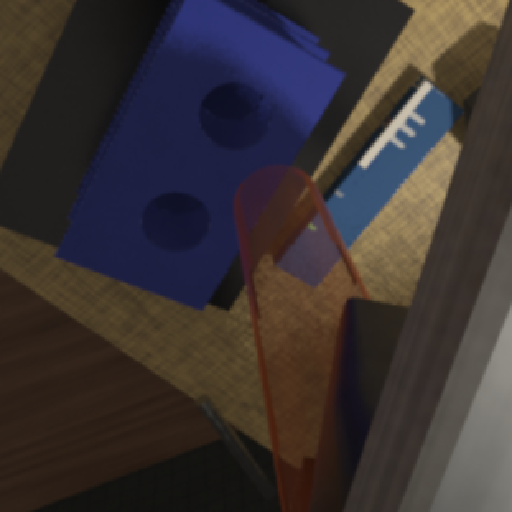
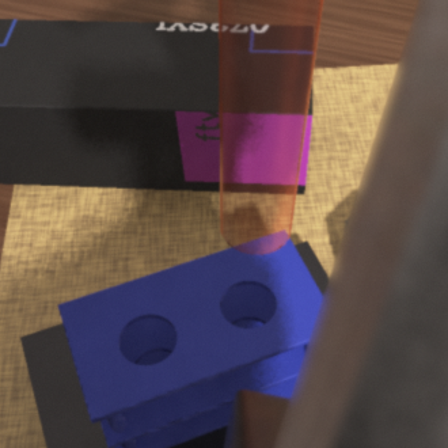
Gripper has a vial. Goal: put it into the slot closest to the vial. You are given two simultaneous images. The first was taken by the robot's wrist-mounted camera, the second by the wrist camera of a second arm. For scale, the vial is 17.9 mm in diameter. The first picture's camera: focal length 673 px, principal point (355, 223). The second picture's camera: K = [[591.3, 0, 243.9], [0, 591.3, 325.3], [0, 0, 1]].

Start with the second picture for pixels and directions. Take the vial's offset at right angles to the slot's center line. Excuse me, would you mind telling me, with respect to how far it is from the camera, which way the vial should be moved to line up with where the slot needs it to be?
Farther from the camera
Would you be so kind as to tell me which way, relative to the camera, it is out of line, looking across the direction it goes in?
Toward the camera
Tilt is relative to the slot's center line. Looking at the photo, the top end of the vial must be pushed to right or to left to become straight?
left
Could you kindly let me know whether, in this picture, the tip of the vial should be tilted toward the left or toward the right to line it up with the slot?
The tip should be tilted toward the right.
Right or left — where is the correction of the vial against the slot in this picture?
Left
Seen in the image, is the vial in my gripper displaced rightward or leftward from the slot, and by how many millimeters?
Rightward, 2.3 mm
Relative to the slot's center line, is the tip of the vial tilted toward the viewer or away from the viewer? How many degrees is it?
toward, 2°
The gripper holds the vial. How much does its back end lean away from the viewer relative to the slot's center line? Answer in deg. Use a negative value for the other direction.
+2
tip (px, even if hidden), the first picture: (277, 204)
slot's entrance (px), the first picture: (235, 117)
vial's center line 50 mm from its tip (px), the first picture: (320, 339)
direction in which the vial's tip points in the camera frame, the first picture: [-0.22, -0.40, 0.89]
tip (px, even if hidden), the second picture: (255, 229)
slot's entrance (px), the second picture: (248, 304)
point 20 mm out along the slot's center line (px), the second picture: (247, 267)
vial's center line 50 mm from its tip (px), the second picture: (267, 43)
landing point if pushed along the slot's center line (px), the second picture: (255, 321)
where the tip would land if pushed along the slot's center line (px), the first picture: (258, 130)
